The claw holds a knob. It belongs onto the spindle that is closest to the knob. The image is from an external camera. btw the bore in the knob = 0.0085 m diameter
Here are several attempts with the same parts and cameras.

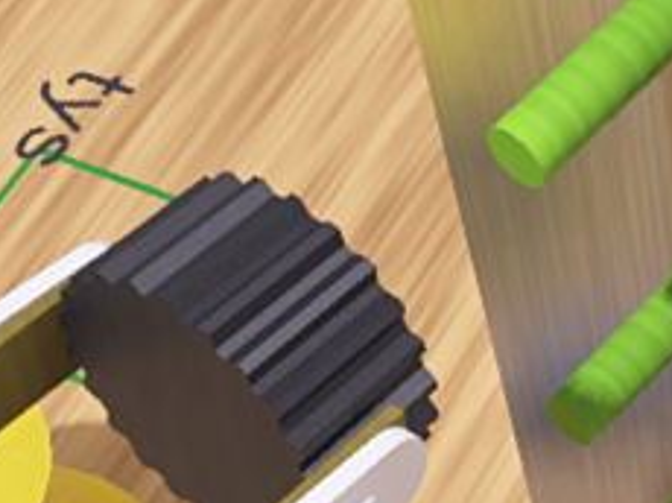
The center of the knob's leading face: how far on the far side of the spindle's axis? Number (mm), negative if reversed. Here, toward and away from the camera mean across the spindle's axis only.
-2.2

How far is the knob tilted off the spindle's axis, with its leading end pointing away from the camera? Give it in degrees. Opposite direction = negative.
10
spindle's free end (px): (515, 158)
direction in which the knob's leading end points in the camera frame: [0.58, -0.63, 0.51]

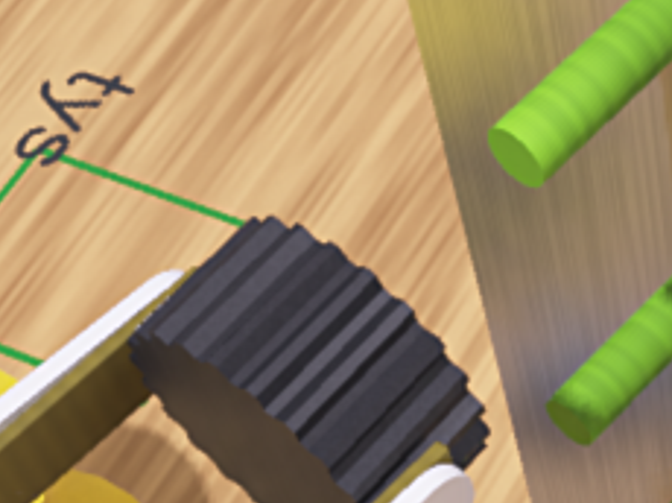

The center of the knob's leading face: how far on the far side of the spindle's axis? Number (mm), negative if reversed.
4.5

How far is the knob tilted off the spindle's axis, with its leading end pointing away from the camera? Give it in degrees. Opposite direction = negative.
0
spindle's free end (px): (515, 158)
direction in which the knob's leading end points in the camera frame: [0.60, -0.72, 0.35]

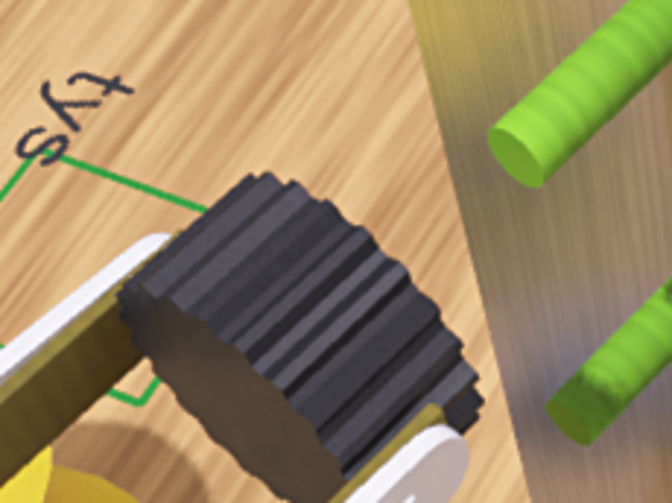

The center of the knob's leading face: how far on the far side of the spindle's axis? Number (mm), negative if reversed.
0.0

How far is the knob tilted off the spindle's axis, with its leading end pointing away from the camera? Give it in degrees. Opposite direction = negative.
0
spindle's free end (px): (515, 158)
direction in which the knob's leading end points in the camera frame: [0.63, -0.69, 0.36]

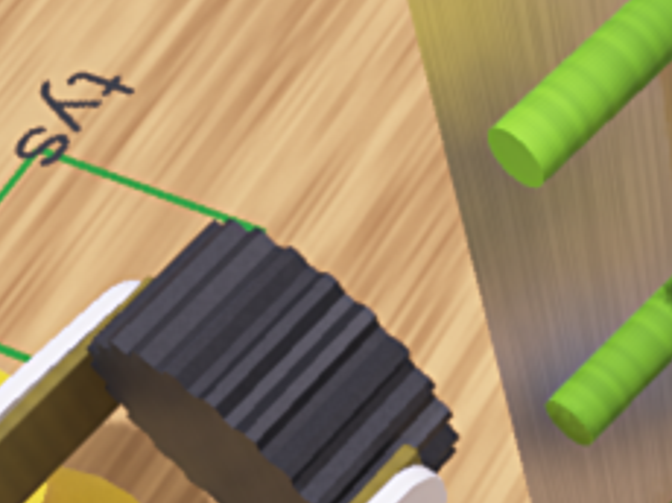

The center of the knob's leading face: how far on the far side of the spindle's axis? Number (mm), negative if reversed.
2.1

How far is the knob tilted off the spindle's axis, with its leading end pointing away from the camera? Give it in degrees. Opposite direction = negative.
-1
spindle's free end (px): (515, 158)
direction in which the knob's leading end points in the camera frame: [0.60, -0.73, 0.33]
